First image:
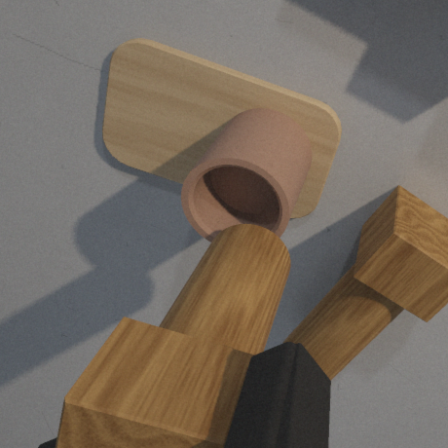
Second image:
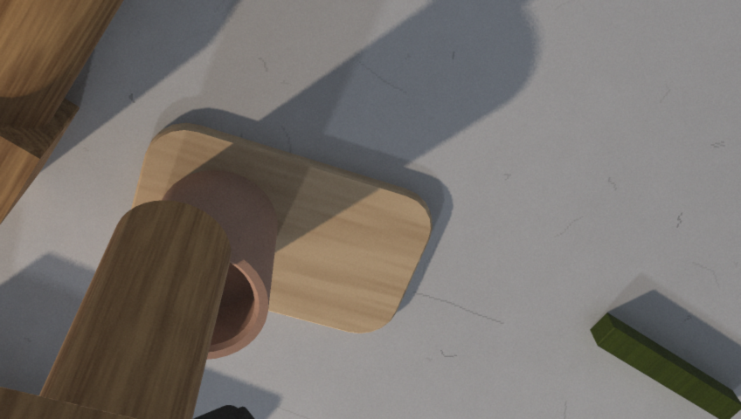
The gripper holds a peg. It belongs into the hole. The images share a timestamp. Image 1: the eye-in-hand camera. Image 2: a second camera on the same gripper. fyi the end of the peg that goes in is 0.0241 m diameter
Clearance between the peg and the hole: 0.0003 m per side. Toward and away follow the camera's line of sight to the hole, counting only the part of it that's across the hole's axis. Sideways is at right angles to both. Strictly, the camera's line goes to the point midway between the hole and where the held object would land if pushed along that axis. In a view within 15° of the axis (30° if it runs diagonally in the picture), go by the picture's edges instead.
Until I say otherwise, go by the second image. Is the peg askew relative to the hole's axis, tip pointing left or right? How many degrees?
0°
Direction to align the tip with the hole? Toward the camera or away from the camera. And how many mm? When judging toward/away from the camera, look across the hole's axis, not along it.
away, 14.2 mm
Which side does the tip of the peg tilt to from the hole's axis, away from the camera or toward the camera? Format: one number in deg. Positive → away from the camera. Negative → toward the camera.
-7
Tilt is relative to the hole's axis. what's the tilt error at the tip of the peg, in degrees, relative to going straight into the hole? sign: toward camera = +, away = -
+7°
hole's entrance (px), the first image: (235, 206)
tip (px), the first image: (249, 260)
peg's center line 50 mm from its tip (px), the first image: (195, 376)
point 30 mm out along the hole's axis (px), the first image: (199, 271)
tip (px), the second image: (172, 248)
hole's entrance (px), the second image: (197, 303)
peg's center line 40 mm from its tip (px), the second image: (122, 395)
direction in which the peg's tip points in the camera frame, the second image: [0.00, -0.57, 0.82]
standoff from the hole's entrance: 3.6 mm
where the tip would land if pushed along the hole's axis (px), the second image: (175, 240)
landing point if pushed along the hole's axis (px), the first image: (252, 253)
